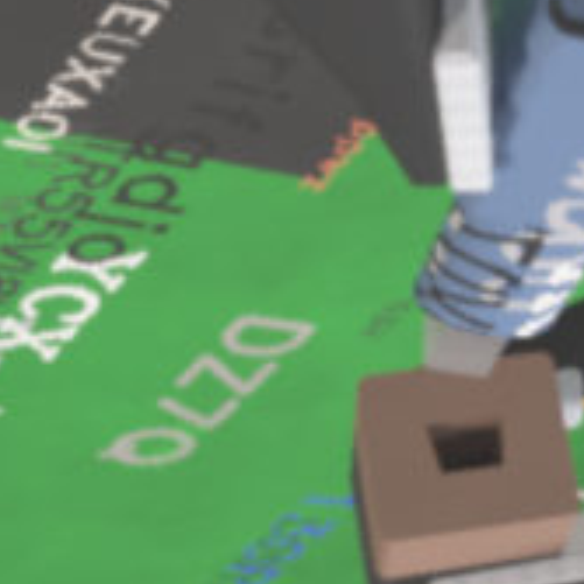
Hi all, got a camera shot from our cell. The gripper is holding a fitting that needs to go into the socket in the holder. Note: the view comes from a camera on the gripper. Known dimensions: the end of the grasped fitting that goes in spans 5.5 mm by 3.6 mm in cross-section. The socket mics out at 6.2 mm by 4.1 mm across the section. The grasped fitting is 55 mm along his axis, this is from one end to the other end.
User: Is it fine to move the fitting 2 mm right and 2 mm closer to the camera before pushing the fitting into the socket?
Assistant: Not yet. Tilt the fitting's tail end 8° left and 2° closer to the camera, pivoting on its tip. Roll it 15° counterclockwise, as seen from its tail end. Then make that move, and guide it straight in.
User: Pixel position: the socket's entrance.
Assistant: (468, 444)
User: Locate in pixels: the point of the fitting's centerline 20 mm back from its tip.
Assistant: (520, 237)
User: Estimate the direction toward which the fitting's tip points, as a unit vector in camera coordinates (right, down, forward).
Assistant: [-0.25, 0.41, 0.88]
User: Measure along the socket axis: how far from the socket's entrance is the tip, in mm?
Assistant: 14 mm
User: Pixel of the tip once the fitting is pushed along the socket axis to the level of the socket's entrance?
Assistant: (445, 414)
